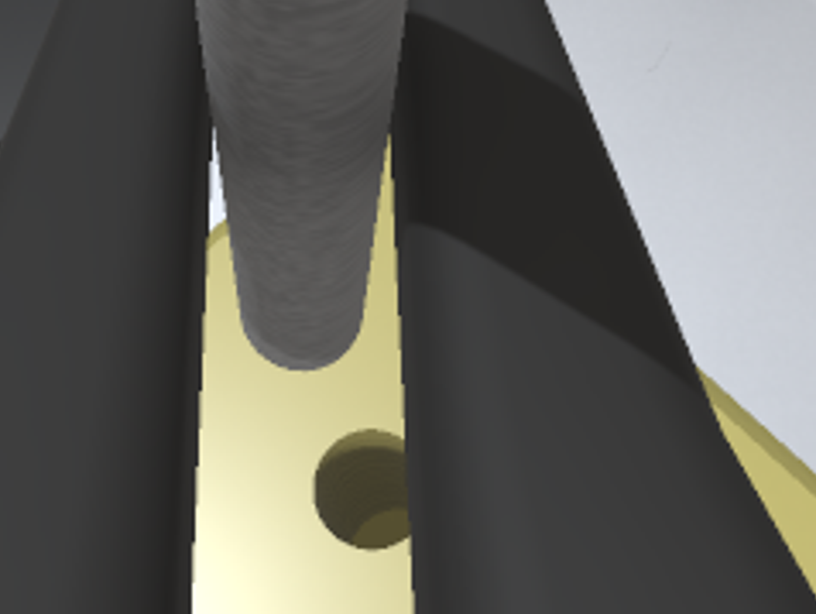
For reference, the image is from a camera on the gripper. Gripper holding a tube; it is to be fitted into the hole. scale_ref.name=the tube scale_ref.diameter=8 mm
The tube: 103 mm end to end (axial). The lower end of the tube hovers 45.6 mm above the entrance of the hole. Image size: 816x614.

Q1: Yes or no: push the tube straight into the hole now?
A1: No. Swing the tube's top 7° left and 8° up in the image, pivoting on its leading end. Then slide it straight in.
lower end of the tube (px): (301, 307)
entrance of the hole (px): (371, 488)
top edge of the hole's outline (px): (368, 429)
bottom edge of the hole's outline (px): (374, 550)
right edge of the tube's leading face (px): (363, 305)
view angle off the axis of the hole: 15°
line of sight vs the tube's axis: 11°
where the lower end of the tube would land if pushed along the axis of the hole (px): (369, 486)
